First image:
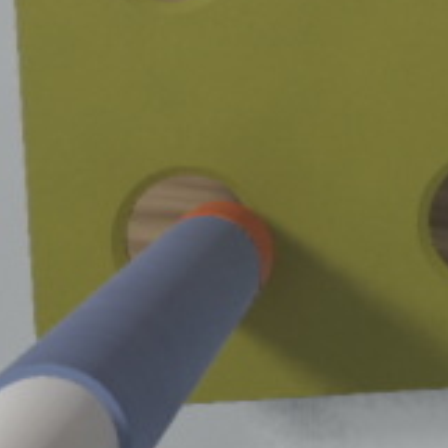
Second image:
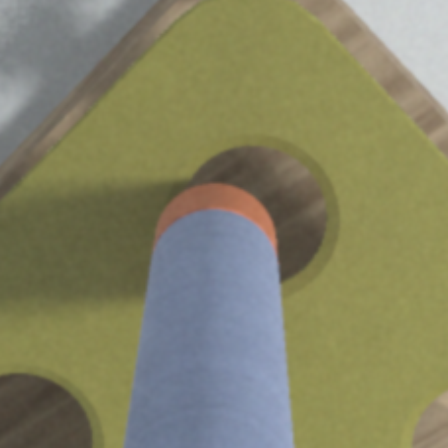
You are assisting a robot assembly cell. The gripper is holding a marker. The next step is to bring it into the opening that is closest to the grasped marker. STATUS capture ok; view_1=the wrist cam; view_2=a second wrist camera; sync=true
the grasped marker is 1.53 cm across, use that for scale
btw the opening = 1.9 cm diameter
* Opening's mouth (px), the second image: [253, 220]

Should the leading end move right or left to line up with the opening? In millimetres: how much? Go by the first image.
Left, 5 mm

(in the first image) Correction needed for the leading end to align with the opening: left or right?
Left
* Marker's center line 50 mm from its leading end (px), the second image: [209, 426]
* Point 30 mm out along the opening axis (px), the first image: [125, 321]

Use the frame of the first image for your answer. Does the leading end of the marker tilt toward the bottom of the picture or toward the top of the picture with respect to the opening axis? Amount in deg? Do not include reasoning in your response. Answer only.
Down, 5°

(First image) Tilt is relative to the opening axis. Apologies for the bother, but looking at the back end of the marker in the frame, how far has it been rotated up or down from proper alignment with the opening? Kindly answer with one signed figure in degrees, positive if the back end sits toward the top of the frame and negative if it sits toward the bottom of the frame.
+5°
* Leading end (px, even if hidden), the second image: [215, 238]
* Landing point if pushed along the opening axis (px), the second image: [216, 237]
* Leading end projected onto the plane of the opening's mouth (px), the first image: [222, 251]
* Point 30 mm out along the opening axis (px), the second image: [241, 298]
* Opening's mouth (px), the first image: [187, 241]

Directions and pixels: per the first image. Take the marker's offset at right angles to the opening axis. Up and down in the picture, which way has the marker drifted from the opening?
Down

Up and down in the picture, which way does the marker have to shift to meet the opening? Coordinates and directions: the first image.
Up
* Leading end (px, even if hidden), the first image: [221, 252]

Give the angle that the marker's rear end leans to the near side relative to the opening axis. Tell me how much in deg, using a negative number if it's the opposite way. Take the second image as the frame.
-3
